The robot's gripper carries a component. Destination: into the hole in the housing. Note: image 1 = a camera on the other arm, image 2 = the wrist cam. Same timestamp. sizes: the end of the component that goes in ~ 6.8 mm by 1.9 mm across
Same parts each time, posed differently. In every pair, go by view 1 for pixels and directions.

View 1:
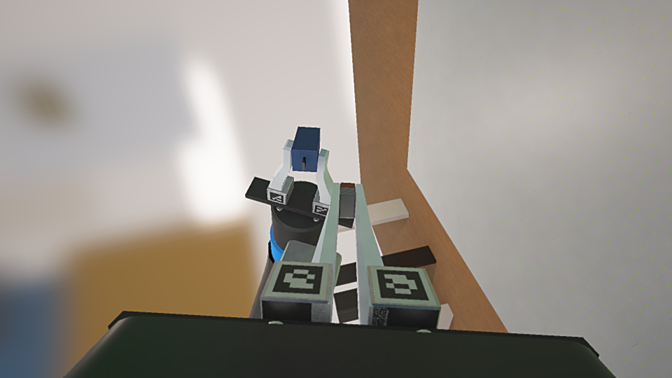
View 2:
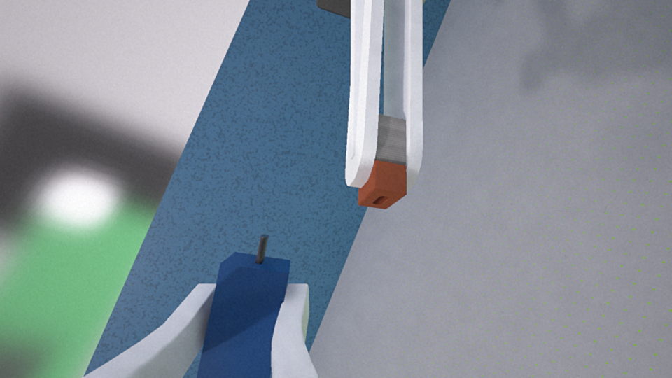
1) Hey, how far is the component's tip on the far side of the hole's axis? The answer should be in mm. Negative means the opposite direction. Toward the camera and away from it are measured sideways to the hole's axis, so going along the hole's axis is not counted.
-6.8
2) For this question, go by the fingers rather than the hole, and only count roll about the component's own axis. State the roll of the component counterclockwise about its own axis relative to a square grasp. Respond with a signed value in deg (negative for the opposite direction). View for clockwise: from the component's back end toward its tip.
-9
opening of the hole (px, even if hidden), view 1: (347, 193)
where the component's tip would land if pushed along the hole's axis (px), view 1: (300, 171)

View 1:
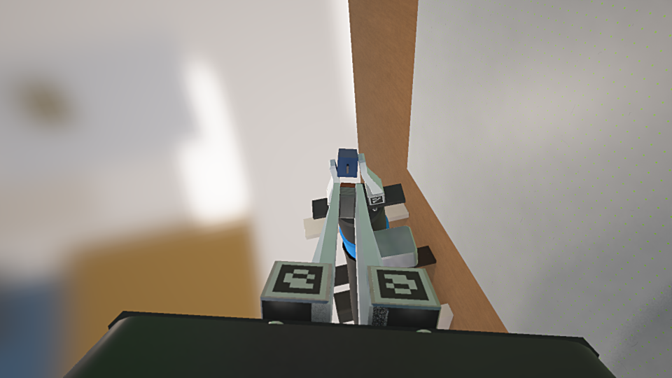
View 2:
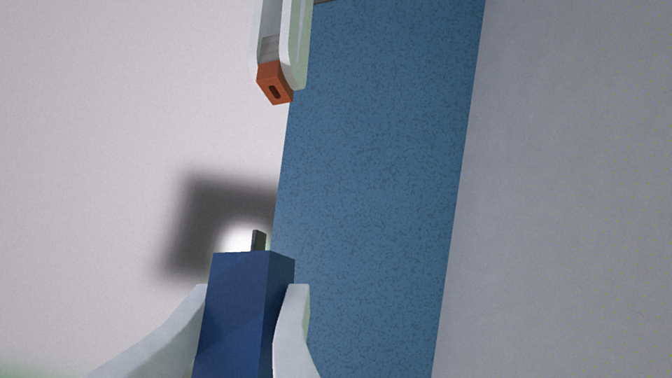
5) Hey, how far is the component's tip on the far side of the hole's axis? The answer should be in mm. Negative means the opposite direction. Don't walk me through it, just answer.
+0.1
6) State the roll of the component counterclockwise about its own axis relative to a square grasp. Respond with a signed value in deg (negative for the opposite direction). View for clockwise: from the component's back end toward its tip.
+15
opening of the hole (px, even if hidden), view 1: (347, 193)
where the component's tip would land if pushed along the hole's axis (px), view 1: (347, 193)

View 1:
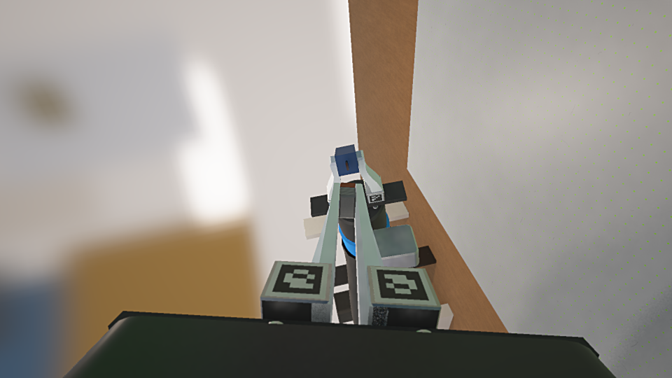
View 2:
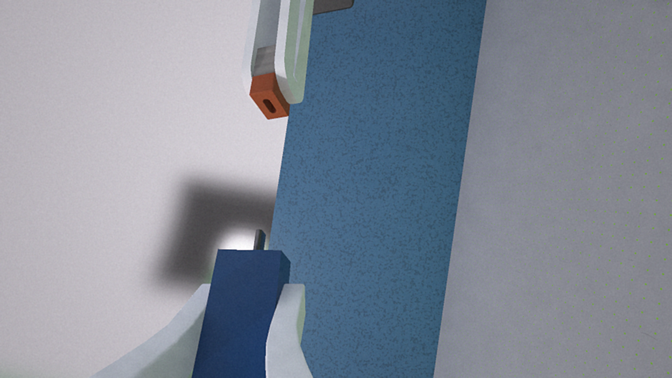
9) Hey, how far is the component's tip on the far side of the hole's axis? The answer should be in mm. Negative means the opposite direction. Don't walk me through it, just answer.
-5.3
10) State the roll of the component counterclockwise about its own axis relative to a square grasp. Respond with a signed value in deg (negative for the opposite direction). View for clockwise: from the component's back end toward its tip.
0
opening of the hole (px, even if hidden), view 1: (347, 193)
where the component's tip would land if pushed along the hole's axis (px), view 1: (347, 185)

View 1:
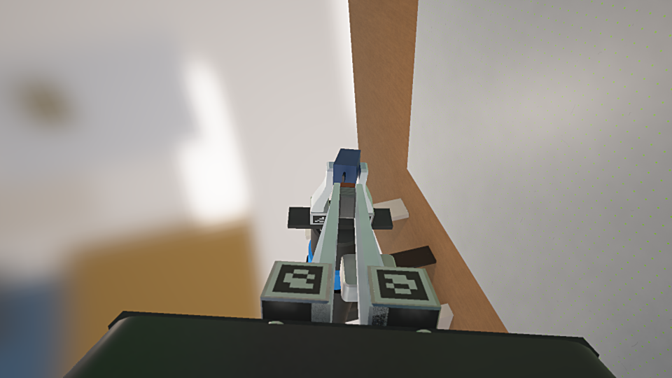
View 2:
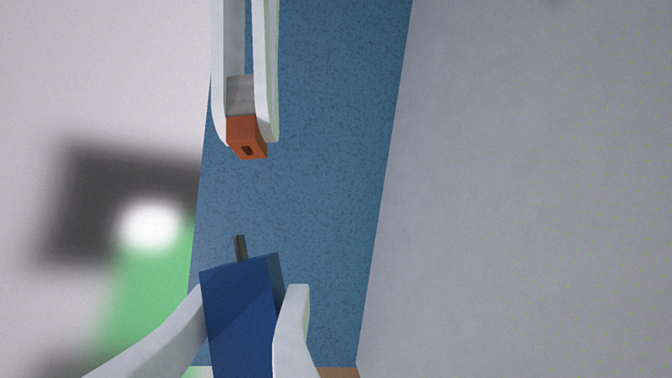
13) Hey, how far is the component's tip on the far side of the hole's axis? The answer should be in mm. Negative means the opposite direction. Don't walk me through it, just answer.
-0.2
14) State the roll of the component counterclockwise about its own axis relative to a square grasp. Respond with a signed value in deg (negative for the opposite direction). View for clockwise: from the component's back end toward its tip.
-2
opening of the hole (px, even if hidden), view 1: (347, 193)
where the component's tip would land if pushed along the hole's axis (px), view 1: (342, 192)
